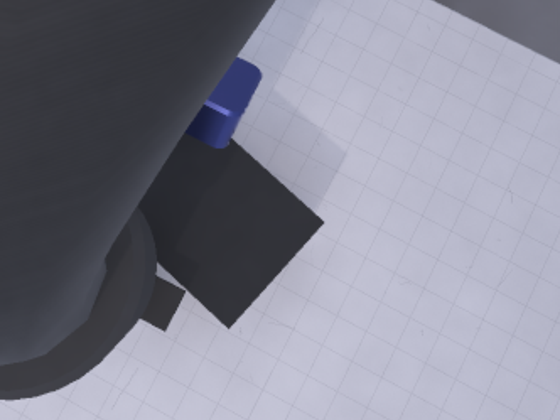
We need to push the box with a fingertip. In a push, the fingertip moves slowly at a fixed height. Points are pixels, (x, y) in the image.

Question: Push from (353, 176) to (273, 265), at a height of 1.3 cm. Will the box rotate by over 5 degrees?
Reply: Yes.
